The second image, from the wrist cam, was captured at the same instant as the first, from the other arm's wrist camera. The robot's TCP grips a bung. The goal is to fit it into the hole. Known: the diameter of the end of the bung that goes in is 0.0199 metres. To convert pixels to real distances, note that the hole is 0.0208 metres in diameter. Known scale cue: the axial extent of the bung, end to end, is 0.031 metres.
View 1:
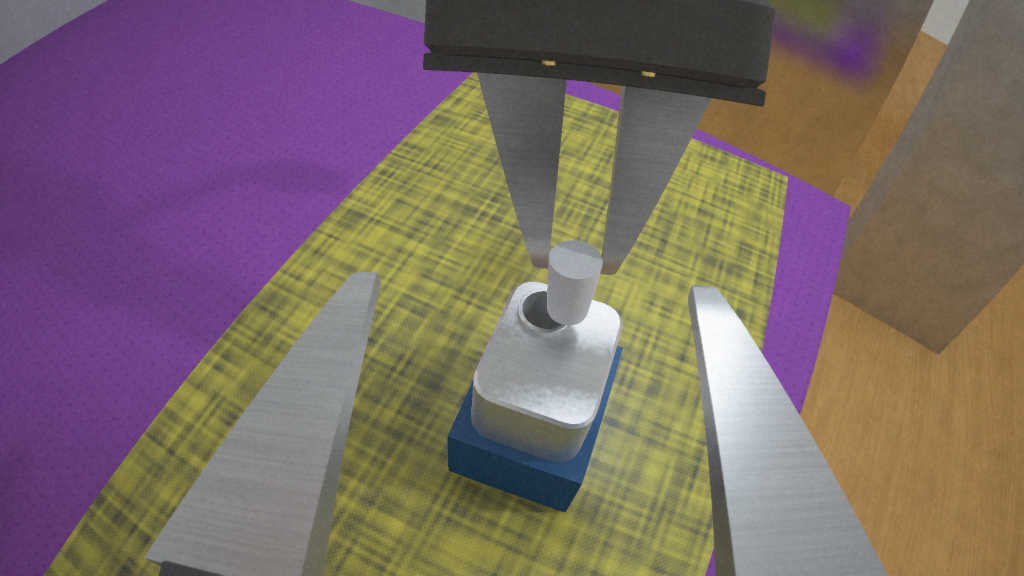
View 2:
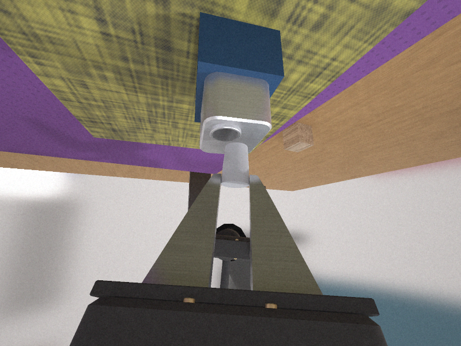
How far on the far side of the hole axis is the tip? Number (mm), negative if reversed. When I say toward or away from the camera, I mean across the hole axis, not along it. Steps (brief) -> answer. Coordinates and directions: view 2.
View 2: tip at (236, 147), hole at (225, 135)
View 1: tip at (567, 309), hole at (545, 309)
Let g be the gap along the axis, d the offset away from view 2's camera, and s the offset to the right in view 2
s ≈ 8.7 mm
In view 2 it looks 9.4 mm out along the axis: 0.89 g + 0.45 d - 0.02 s = 9.4
In view 1 it looks 2.2 mm out along the axis: 0.61 g - 0.79 d + 0.08 s = 2.2
Solving: g = 8.4 mm, d = 4.6 mm
So: 4.6

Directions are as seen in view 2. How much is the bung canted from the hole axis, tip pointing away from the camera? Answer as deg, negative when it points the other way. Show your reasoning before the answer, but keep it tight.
If it were straight, the bung would be seen about 67° from end-on
It's seen about 64° from end-on
Its back end leans 67 - 64 = 3° nearer to the camera, so its tip points further from the camera
So: 3

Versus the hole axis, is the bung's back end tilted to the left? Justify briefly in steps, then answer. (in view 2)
Tip at (236, 147)
30 mm back along its center line: (235, 184)
If it were straight, that would be at (237, 184)
The difference has a component of 2.2 px to the left
At about 1.33 px/mm, that's 2.2 / 1.33 = 1.7 mm
Its back end leans asin(1.7 / 30) = 3° that way, so its tip points to the right
So: yes

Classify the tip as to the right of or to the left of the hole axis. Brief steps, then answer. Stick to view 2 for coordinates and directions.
Tip at (236, 147), hole at (225, 135)
Gap along the axis ≈ 8.4 mm
Pushed straight in, it lands at (236, 137)
Its miss has a component of 10.9 px to the right
Scale that way ≈ 1.26 px/mm
Offset = 10.9 / 1.26 = 8.7 mm
So: right
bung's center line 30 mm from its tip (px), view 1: (575, 260)
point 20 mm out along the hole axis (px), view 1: (551, 281)
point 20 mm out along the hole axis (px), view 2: (225, 159)
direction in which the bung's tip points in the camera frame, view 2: [0.05, -0.96, 0.28]
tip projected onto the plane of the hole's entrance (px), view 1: (564, 320)

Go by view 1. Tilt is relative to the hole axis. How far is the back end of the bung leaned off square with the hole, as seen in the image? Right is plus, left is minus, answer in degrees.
-3°

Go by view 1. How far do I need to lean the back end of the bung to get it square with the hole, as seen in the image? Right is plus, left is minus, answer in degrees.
3°

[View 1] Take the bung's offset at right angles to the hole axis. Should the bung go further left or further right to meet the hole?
left

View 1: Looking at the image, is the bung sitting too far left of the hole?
No
